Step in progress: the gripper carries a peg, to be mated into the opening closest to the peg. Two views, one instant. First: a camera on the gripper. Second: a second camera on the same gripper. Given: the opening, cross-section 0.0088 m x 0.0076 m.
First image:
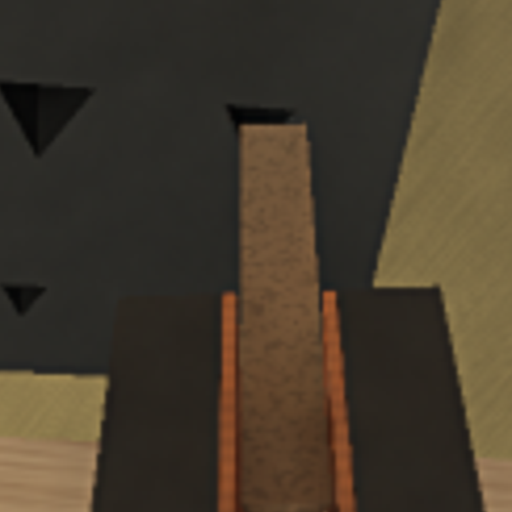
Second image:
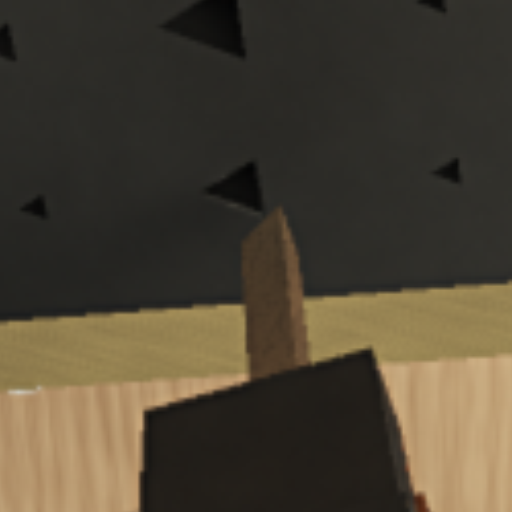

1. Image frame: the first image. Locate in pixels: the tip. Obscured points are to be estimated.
(274, 139)
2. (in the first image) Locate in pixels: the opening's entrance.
(257, 127)
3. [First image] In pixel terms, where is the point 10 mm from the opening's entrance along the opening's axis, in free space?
(266, 170)
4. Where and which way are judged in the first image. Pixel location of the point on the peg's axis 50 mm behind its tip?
(282, 387)
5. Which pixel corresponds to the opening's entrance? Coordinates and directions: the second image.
(239, 190)
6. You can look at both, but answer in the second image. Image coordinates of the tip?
(272, 232)
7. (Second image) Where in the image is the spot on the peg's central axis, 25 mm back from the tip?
(282, 339)
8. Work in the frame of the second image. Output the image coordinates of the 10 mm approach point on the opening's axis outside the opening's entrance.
(237, 233)
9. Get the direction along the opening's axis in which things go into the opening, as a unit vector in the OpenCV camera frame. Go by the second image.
[0.08, -0.44, 0.89]
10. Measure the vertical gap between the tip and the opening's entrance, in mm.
10.2 mm
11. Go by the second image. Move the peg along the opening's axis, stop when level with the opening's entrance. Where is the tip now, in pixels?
(272, 188)
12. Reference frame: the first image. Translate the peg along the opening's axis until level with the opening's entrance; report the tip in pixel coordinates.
(264, 96)
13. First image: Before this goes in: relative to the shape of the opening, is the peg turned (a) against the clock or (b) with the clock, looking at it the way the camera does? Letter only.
a
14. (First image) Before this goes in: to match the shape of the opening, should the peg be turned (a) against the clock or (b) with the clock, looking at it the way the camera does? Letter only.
b
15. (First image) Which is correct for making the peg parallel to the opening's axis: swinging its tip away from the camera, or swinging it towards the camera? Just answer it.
towards
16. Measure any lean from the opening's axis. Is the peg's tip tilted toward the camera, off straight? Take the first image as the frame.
No.
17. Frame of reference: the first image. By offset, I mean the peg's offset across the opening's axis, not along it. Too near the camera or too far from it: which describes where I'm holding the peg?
Too near the camera.
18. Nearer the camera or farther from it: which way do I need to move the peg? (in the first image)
Farther from it.
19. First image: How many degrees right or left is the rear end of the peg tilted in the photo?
5° left.
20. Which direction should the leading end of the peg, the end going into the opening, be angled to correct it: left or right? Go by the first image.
left
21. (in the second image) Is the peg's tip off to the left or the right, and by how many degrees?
The left, 3°
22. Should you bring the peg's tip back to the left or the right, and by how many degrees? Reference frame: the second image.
The right, 3°
